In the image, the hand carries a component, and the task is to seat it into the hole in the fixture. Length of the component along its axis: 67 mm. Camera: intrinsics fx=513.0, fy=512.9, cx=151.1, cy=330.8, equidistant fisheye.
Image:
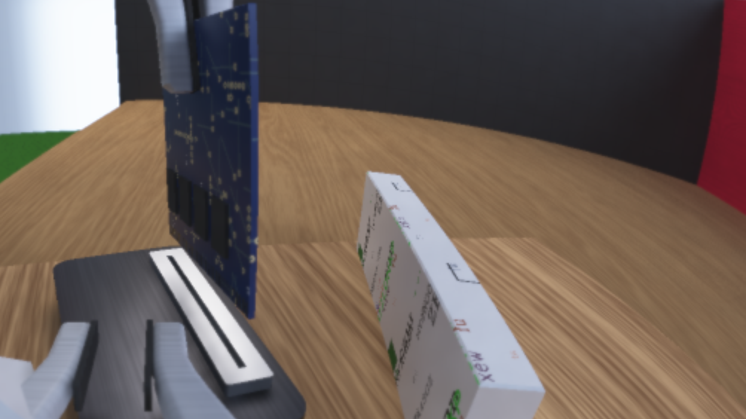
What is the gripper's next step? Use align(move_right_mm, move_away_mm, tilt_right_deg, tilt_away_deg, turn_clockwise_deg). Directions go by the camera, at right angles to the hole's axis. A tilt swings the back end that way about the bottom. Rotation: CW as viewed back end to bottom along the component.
align(-1.0, 3.2, 1, -5, 0)
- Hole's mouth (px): [199, 301]
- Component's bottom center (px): [203, 267]
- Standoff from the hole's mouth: 12.7 mm
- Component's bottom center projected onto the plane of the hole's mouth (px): [202, 306]
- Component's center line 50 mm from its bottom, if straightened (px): [204, 84]
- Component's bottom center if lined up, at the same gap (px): [200, 262]
